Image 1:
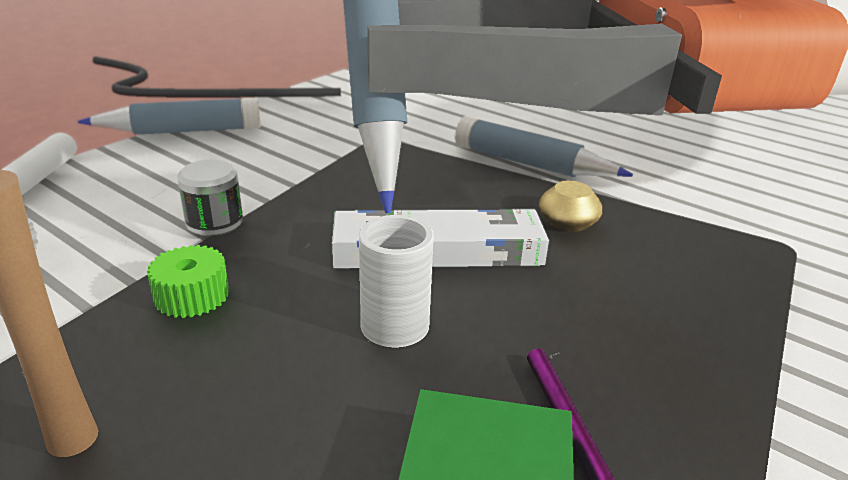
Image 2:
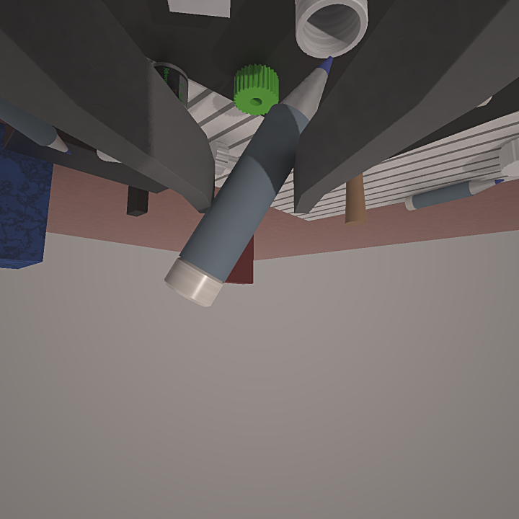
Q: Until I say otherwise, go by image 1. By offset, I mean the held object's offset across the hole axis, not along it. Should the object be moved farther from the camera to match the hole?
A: Yes
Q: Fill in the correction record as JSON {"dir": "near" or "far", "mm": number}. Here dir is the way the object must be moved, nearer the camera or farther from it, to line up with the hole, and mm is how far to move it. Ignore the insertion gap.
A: {"dir": "far", "mm": 0.9}
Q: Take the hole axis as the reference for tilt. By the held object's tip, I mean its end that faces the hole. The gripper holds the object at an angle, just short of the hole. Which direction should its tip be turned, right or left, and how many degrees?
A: Left, 5 degrees
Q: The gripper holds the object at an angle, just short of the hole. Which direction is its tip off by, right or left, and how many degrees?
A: Right, 5 degrees
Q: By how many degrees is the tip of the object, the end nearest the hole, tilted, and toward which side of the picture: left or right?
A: 5° to the right
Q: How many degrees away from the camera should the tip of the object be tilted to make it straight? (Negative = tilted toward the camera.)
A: 30°
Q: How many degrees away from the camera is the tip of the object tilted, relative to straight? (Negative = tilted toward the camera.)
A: -30°
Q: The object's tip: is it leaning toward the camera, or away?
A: toward
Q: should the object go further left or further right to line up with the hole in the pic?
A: further right
